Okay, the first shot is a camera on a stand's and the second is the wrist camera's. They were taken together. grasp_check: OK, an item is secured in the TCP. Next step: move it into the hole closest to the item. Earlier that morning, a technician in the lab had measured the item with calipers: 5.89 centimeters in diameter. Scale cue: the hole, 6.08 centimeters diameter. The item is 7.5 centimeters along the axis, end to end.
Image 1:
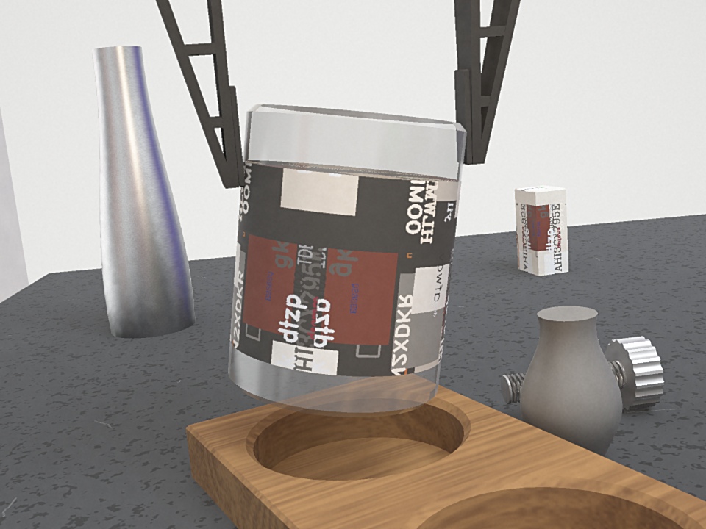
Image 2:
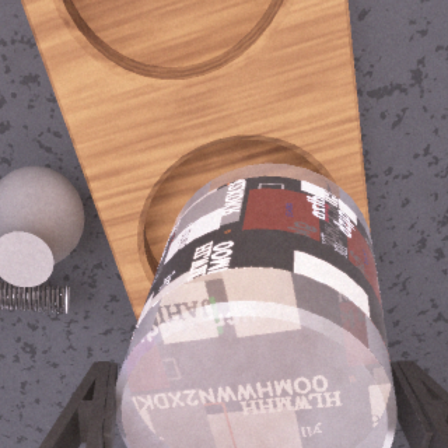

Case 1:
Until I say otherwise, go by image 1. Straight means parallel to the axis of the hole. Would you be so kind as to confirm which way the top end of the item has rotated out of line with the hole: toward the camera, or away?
Away
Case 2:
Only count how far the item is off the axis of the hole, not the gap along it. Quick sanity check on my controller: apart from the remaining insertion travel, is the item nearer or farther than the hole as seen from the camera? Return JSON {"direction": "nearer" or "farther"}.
{"direction": "nearer"}
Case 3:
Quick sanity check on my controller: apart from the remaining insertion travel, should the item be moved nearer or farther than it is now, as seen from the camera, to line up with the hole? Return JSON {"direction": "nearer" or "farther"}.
{"direction": "farther"}
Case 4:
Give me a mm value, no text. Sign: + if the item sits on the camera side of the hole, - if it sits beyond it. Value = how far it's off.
2.3
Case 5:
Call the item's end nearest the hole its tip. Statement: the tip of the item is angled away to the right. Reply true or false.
false
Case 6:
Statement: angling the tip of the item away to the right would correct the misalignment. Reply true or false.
true
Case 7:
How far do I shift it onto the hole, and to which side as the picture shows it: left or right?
5.9 mm to the right
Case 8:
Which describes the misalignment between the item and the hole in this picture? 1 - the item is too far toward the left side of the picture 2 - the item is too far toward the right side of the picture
1
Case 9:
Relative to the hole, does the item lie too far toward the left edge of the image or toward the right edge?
It lies too far toward the left edge.
